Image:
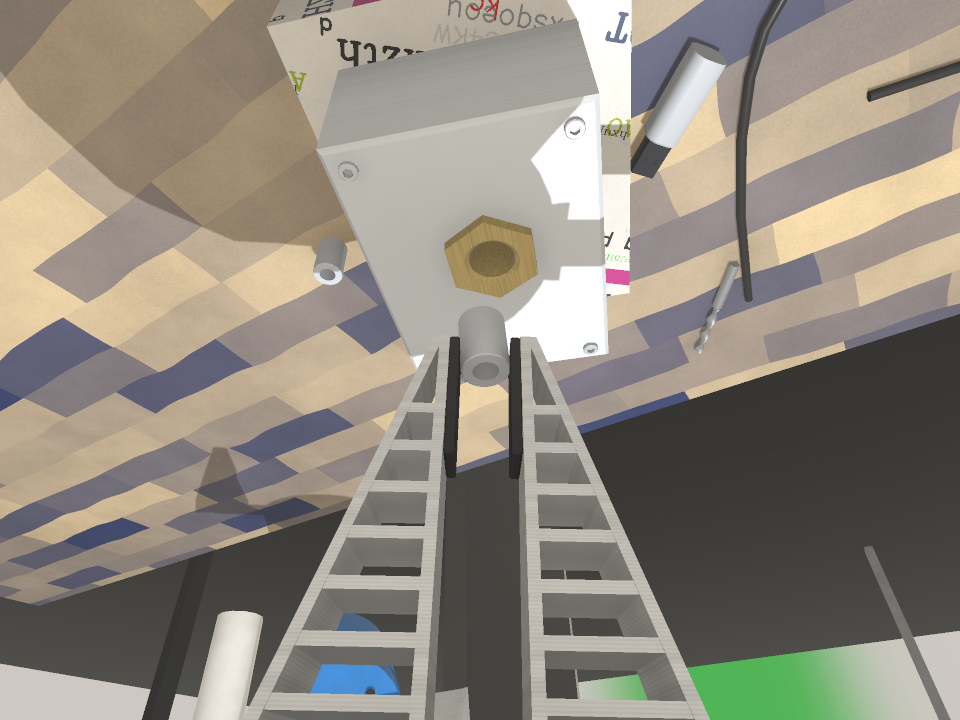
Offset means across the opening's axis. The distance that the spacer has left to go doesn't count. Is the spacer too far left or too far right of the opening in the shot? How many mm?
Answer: Left, 3.2 mm

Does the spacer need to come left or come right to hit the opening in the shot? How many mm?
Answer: Right, 3.2 mm

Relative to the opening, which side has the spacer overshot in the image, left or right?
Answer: Left

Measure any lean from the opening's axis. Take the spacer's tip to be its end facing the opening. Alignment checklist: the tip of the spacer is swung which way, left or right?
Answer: left

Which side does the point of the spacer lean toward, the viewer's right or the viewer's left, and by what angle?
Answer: The viewer's left, 3°

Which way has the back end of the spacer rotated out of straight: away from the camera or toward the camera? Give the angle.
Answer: Toward the camera, 4°

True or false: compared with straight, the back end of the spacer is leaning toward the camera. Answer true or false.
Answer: true
